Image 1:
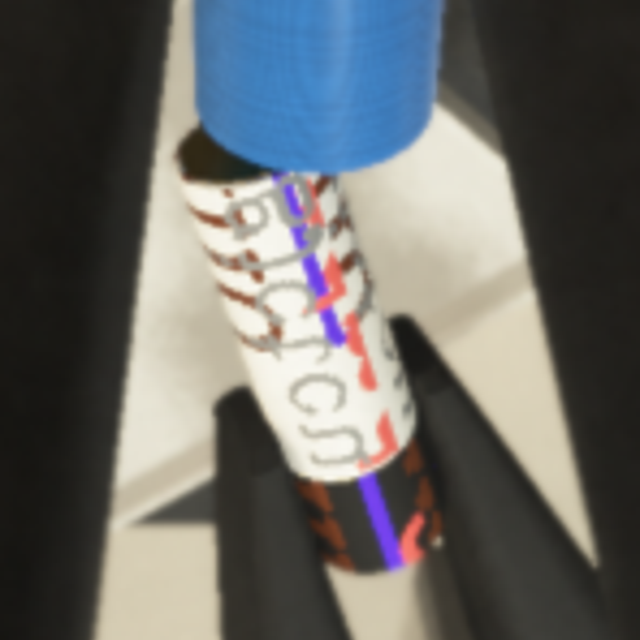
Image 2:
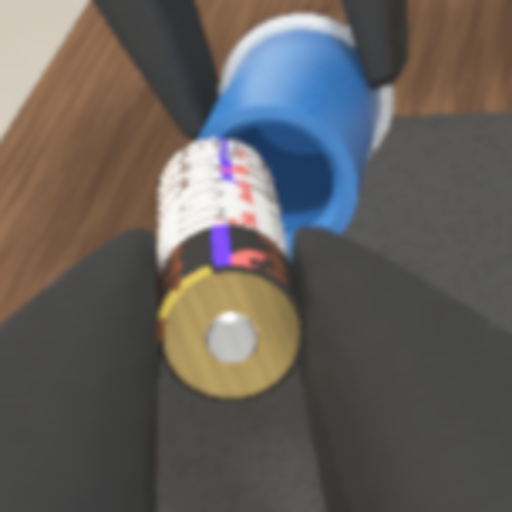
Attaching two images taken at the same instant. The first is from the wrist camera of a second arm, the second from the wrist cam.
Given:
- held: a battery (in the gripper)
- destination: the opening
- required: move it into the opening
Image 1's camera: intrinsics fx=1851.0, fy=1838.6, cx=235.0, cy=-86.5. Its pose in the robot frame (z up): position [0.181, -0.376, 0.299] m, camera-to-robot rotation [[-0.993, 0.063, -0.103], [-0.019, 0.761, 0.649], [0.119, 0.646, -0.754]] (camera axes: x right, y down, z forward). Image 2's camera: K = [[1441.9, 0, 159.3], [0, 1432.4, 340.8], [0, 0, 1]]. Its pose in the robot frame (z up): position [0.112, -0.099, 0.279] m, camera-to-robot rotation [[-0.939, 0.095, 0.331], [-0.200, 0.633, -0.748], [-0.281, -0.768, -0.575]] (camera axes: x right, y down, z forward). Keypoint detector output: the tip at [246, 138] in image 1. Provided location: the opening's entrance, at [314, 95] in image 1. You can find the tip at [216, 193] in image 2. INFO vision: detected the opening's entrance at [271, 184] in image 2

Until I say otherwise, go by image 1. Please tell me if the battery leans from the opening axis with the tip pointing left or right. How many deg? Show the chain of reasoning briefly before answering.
Tip at [246, 138]
50 mm back along its center line: [378, 522]
If it were straight, that would be at [243, 500]
The difference has a component of 134.7 px right
At about 9.56 px/mm, that's 134.7 / 9.56 = 14.1 mm
Its back end leans asin(14.1 / 50) = 16° that way, so its tip points left
Answer: left, 16°
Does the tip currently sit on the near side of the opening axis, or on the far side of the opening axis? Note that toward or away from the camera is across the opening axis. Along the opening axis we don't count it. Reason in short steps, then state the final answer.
Image 1: tip at [246, 138], opening at [314, 95]
Image 2: tip at [216, 193], opening at [271, 184]
Let g be the gap along the axis, d the offset away from image 1's camera, and s the offset to the right in image 1
s ≈ -6.1 mm
In image 1 it looks 4.2 mm out along the axis: 0.78 g - 0.62 d - 0.01 s = 4.2
In image 2 it looks 3.5 mm out along the axis: 0.46 g + 0.67 d - 0.58 s = 3.5
Solving: g = 3.4 mm, d = -2.4 mm
Answer: near side
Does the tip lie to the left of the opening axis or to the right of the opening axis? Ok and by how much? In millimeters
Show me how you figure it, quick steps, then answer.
Tip at [246, 138], opening at [314, 95]
Gap along the axis ≈ 3.4 mm
Pushed straight in, it lands at [246, 109]
Its miss has a component of 67.3 px left
Scale that way ≈ 11.0 px/mm
Offset = 67.3 / 11.0 = 6.1 mm
Answer: left, 6.1 mm
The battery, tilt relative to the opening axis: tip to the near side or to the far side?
far side
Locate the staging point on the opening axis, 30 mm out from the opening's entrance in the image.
[306, 329]
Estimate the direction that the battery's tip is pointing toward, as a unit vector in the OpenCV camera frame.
[-0.28, -0.85, -0.44]
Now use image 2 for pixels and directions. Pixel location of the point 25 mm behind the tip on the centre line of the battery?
[222, 254]
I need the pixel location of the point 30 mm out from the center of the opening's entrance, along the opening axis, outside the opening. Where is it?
[225, 301]
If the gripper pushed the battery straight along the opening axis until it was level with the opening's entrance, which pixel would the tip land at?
[221, 181]
